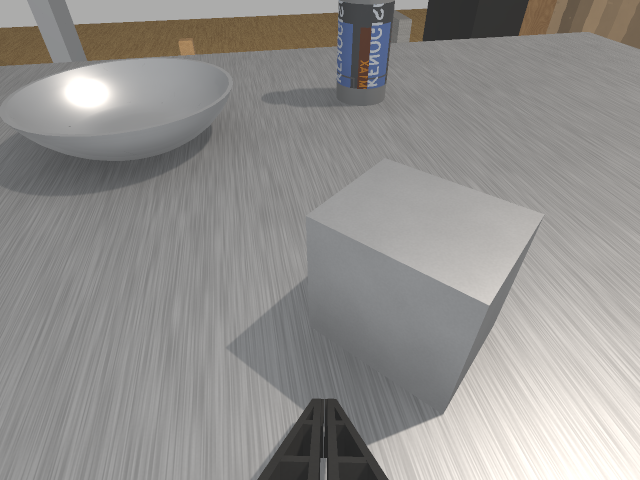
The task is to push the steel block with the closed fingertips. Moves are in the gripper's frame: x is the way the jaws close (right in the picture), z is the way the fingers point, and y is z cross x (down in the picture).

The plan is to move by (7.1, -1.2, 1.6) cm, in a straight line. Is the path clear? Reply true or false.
false

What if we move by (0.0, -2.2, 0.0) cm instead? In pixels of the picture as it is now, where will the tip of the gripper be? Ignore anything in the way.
(324, 347)
